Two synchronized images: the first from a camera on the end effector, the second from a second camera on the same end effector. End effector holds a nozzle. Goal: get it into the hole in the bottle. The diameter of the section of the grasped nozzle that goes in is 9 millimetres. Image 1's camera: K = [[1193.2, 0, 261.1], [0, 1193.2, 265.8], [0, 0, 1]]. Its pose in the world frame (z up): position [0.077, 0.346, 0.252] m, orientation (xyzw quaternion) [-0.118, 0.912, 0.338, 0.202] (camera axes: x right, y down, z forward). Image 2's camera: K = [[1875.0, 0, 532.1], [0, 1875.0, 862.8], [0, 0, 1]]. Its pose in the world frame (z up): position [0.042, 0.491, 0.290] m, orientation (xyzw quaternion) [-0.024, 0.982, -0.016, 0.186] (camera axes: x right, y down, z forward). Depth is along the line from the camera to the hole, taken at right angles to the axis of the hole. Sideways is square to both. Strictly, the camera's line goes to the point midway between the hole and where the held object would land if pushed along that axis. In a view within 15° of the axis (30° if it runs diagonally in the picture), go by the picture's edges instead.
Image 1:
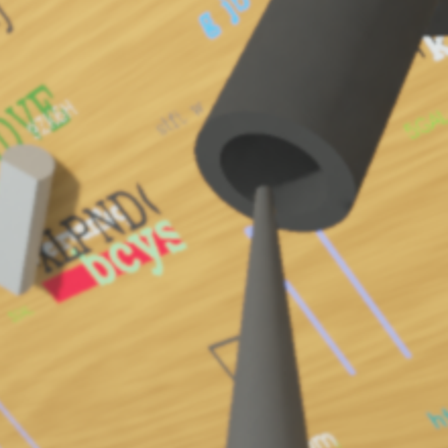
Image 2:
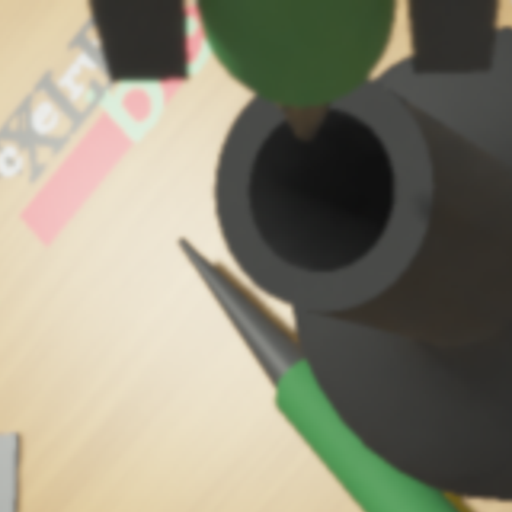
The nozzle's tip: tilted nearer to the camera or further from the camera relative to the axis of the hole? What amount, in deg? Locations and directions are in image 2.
18° further
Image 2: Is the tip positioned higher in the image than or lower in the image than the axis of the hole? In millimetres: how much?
4 mm higher
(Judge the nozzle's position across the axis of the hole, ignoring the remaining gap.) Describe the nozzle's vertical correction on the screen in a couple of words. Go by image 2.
Move it down
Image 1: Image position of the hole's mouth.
[273, 175]
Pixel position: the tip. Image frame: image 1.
[264, 191]
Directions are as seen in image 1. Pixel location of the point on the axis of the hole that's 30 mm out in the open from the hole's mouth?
[174, 384]
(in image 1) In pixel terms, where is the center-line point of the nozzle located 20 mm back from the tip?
[266, 342]
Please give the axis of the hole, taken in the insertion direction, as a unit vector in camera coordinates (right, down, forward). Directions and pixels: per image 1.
[0.34, -0.76, 0.56]
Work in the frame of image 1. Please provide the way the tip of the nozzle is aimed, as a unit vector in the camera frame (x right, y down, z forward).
[-0.01, -0.80, 0.60]
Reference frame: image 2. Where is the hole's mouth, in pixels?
[321, 190]
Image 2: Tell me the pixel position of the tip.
[306, 129]
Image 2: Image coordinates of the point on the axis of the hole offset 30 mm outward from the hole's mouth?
[168, 124]
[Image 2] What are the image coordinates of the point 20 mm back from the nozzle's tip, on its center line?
[301, 71]
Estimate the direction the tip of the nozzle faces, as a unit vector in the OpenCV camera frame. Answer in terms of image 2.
[-0.10, -0.17, 0.98]
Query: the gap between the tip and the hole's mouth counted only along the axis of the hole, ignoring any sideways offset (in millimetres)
6
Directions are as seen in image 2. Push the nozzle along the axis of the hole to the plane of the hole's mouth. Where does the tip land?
[331, 142]
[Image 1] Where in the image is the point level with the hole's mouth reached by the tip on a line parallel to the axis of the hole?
[282, 154]
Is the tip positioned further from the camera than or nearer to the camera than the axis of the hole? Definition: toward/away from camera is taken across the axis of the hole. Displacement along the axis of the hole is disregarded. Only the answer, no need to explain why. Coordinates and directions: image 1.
Nearer
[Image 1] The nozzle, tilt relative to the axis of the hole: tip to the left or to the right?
Left
